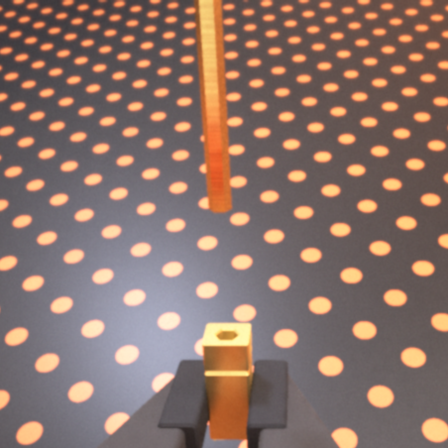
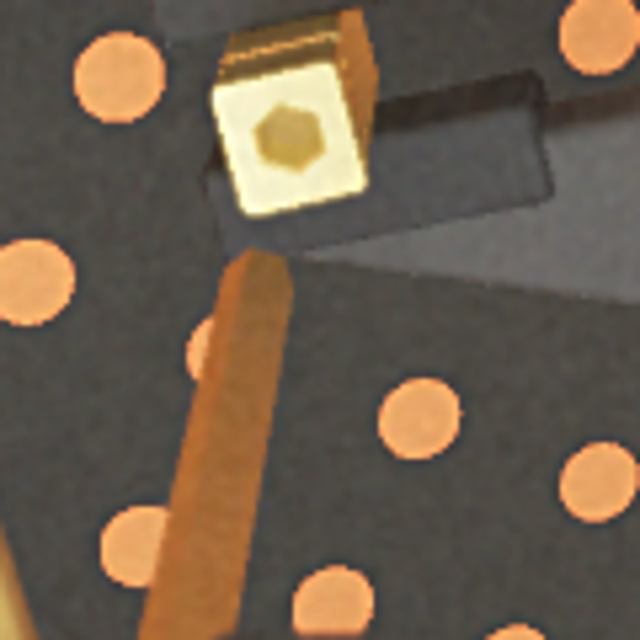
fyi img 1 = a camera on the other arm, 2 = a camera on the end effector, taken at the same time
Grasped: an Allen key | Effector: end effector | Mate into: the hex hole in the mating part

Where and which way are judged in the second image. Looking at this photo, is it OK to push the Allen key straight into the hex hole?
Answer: Yes. It's lined up and straight, so slide it straight in.
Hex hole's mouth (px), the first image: (227,334)
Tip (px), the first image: (220,209)
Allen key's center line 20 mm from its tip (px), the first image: (212,88)
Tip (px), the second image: (259,278)
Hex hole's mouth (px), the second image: (288,139)
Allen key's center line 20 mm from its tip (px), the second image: (230,420)
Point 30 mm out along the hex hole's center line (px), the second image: (253,310)
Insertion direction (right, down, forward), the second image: [0.01, -0.34, 0.94]
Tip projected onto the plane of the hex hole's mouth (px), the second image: (288,138)
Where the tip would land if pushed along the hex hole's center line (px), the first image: (227,334)
